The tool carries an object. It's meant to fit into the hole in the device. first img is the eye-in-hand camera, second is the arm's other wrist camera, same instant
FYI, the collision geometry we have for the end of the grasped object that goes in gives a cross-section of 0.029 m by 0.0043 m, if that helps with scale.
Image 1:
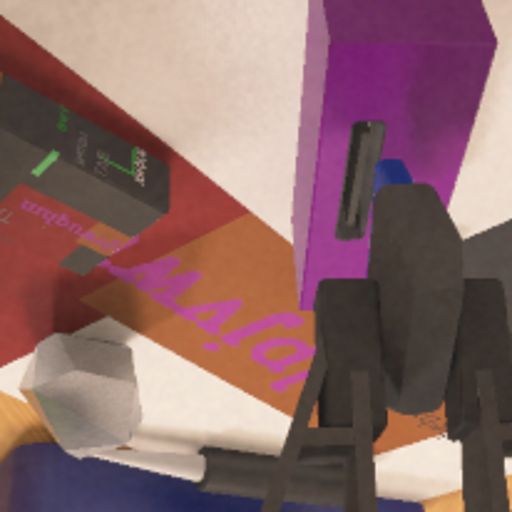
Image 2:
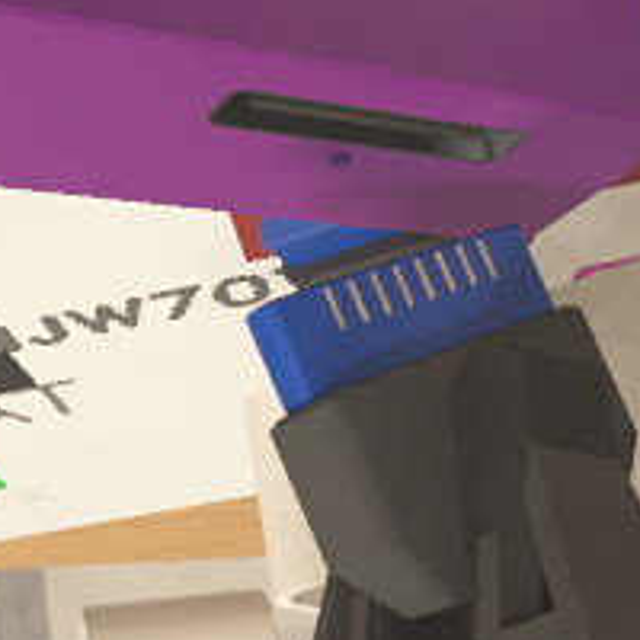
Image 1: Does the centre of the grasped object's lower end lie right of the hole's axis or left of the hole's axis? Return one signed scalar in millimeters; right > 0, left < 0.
2.3

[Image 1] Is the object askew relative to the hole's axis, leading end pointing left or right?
left

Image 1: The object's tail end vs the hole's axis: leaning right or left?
right

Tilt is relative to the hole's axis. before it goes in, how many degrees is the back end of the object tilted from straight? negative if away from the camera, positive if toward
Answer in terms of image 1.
+18°

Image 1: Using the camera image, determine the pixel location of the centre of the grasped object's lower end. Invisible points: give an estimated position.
(382, 240)

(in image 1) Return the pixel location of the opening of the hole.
(358, 185)

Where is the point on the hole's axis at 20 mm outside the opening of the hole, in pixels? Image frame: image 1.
(374, 287)

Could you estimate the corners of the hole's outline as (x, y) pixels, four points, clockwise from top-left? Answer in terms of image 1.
(354, 122), (385, 122), (362, 238), (335, 239)

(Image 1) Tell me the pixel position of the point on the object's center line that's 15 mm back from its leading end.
(407, 300)

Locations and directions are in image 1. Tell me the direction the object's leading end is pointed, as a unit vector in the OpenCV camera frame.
[-0.09, -0.61, 0.79]

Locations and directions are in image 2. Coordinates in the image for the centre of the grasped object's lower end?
(386, 267)

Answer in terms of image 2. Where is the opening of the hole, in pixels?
(372, 128)

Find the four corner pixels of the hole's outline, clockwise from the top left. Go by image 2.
(234, 90), (525, 135), (491, 161), (206, 121)

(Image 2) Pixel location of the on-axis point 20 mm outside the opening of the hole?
(417, 348)

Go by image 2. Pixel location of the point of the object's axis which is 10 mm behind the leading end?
(435, 377)

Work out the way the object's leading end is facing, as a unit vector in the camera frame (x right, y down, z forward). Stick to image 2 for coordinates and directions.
[-0.39, -0.92, 0.09]

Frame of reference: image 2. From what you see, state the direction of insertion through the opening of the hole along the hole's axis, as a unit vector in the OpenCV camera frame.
[-0.13, -0.94, 0.31]

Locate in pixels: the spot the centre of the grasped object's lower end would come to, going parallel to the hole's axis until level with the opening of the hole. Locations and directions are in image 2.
(362, 143)

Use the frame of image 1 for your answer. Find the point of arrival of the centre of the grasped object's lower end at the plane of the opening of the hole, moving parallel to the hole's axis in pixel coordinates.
(372, 183)
